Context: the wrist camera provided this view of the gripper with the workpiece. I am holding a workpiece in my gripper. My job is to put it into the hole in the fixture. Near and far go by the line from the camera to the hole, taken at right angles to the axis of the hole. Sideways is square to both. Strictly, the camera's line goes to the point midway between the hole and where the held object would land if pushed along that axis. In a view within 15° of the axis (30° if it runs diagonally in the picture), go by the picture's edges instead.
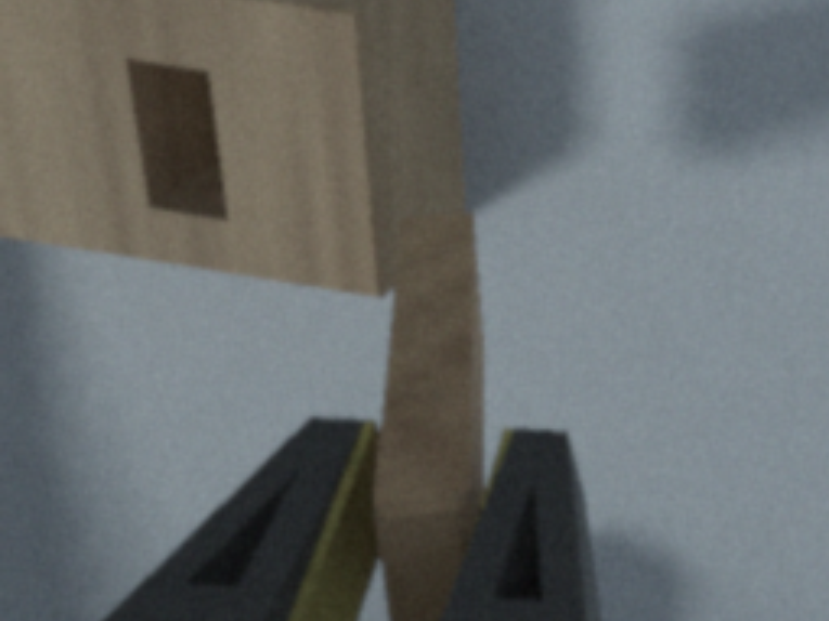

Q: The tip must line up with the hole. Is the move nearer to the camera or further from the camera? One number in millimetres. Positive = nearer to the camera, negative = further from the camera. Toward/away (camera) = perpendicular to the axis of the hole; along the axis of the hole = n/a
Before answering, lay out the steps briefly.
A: Tip at [444, 273], hole at [178, 141]
Gap along the axis ≈ 2.1 mm
Pushed straight in, it lands at [456, 261]
Its miss has a component of 115.7 px nearer to the camera
Scale that way ≈ 9.92 px/mm
Offset = 115.7 / 9.92 = 11.7 mm
Answer: -11.7
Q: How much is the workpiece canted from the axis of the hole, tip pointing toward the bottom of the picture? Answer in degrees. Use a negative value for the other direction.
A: -18
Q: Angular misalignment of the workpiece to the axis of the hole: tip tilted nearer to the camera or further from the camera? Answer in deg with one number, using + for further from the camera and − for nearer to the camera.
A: 19
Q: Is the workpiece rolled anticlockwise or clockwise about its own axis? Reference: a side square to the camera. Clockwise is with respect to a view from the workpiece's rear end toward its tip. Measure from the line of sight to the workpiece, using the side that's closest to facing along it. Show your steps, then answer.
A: Across its tip, its midline runs from [418, 276] to [469, 271]
Square to the camera, that would run from [418, 273] to [469, 273]
So it's rolled about 6° anticlockwise
Answer: anticlockwise
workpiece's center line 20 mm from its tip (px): [437, 427]
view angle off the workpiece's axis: 32 deg
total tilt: 26 deg
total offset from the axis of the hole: 23.9 mm
